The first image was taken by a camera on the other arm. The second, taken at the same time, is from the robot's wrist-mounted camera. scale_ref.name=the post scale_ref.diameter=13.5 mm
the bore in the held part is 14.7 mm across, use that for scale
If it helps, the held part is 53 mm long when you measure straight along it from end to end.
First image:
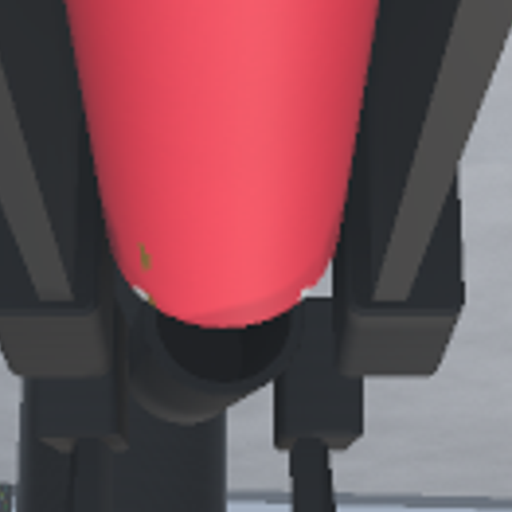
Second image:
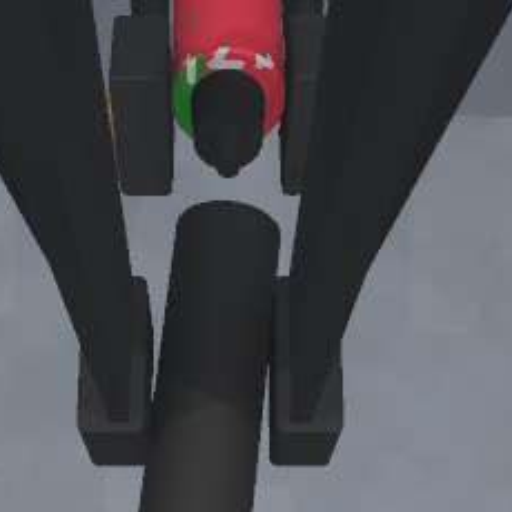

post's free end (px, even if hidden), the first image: (223, 289)
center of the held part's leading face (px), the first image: (224, 314)
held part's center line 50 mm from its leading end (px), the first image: (186, 359)
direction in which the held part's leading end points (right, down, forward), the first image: [0.11, -0.05, -0.99]
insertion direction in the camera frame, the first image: [0.00, -0.29, -0.96]
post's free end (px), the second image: (228, 168)
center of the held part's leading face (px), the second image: (228, 230)
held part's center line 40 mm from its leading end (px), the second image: (202, 457)
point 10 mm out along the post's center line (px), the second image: (228, 211)
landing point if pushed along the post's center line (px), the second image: (228, 178)
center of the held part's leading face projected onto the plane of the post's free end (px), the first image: (223, 270)
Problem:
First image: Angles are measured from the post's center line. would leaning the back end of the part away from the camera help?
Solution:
no
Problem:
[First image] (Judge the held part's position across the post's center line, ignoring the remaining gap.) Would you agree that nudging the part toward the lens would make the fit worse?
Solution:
No
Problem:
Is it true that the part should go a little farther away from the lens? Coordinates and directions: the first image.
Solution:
No
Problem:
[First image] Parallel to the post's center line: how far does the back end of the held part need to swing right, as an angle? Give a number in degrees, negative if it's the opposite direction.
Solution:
6.1
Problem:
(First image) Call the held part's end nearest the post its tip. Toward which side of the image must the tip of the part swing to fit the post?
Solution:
Left
